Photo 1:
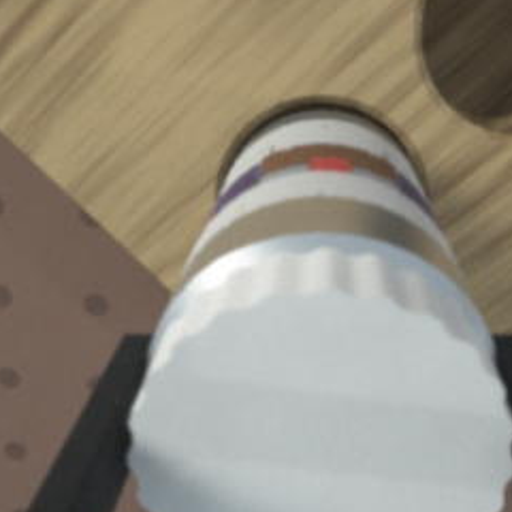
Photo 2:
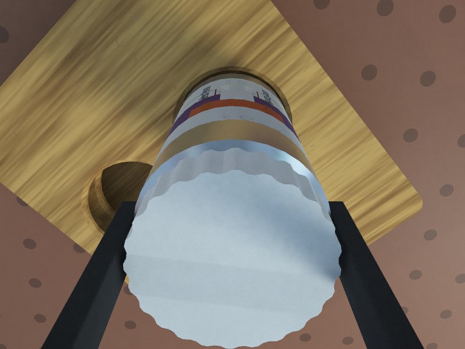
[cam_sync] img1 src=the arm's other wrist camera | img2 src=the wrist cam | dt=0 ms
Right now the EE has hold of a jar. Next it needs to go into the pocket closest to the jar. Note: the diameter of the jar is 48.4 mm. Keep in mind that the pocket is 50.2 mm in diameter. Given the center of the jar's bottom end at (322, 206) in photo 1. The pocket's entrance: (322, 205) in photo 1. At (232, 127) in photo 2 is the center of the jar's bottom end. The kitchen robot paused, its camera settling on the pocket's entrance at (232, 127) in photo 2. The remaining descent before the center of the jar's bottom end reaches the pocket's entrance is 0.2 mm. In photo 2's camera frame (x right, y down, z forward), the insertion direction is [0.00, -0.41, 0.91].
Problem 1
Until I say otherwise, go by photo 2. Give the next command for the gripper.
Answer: It's lined up and straight, so slide it straight in.

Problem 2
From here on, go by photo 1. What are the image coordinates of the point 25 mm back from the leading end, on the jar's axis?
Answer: (322, 241)

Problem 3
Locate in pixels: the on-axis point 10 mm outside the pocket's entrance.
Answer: (321, 217)

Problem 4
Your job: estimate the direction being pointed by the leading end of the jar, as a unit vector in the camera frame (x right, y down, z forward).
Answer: [0.00, -0.41, 0.91]

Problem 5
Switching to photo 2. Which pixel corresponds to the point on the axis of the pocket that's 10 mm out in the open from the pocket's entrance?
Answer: (232, 134)

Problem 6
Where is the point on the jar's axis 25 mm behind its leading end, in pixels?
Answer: (232, 146)

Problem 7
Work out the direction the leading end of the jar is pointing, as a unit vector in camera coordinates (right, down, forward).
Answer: [0.00, -0.41, 0.91]

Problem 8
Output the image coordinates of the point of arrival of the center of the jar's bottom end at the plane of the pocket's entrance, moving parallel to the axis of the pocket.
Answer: (232, 127)

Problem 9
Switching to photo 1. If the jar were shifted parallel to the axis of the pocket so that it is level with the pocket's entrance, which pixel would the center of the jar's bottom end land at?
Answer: (322, 206)
